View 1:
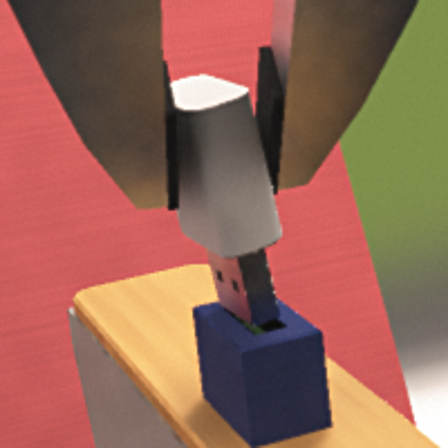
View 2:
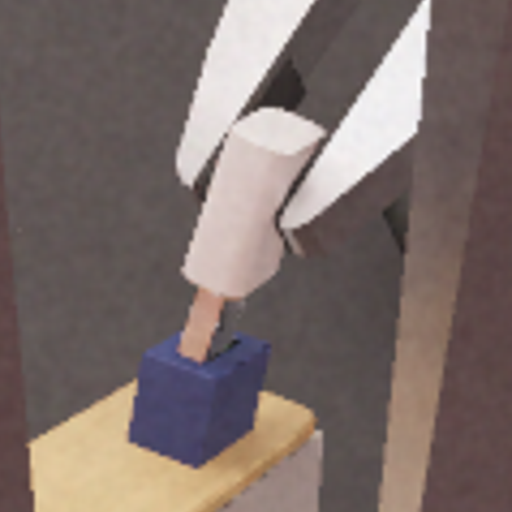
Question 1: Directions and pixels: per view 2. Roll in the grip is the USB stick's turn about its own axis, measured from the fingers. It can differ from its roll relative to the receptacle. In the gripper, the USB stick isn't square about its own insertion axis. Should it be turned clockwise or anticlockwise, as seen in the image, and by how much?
clockwise, 17°

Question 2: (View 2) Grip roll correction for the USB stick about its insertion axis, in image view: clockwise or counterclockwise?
clockwise

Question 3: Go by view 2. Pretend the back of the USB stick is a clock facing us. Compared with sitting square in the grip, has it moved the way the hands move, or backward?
It has moved backward, 17°.

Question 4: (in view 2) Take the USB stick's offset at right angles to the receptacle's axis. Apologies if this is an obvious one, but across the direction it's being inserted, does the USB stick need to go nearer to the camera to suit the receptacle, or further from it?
further

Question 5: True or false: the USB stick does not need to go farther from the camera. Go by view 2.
False

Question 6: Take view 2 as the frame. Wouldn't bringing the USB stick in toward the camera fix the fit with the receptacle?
No

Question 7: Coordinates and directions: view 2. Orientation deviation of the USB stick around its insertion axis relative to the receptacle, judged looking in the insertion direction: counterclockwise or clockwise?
counterclockwise

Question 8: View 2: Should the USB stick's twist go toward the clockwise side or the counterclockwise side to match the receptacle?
clockwise

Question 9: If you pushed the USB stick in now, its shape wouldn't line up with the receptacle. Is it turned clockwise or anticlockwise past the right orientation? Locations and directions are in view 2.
It's turned anticlockwise past it.

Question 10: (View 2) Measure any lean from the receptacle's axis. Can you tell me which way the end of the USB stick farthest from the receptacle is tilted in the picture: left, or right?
Right

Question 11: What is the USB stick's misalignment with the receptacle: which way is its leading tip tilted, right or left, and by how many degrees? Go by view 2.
Left, 7 degrees

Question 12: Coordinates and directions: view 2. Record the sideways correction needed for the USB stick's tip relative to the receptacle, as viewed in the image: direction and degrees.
Right, 7°

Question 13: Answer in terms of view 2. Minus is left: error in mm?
-0.7 mm

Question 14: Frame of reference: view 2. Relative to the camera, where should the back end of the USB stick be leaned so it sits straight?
Away from the camera

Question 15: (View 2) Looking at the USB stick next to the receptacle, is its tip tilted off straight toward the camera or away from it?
Its tip is tilted off away from the camera.

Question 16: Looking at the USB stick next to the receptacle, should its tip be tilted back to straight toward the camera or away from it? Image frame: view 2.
Its tip should be tilted back toward the camera.
